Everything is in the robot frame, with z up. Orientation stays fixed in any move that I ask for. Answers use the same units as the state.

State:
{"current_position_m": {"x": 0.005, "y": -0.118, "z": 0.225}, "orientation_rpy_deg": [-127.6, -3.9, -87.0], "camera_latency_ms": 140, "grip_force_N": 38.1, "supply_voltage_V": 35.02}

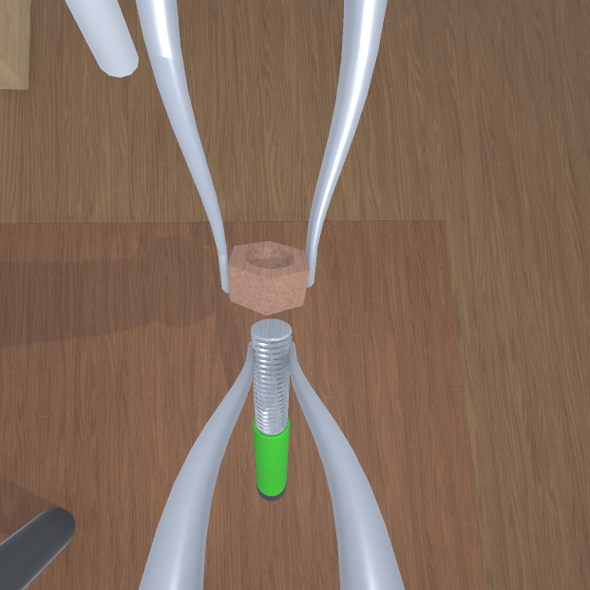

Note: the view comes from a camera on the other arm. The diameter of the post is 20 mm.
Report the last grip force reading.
38.1 N
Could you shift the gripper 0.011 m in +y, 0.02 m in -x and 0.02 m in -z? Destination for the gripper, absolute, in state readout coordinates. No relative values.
{"x": -0.015, "y": -0.107, "z": 0.205}
